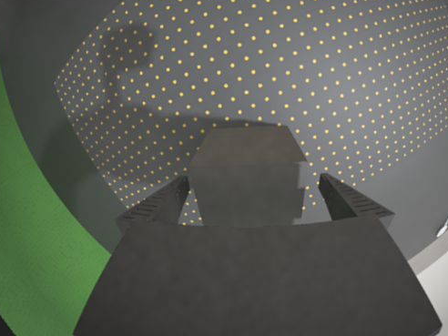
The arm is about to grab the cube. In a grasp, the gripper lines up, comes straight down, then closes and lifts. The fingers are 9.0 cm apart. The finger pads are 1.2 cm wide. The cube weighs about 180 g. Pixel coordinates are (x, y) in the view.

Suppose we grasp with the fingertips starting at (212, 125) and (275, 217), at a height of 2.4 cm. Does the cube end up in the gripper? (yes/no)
yes
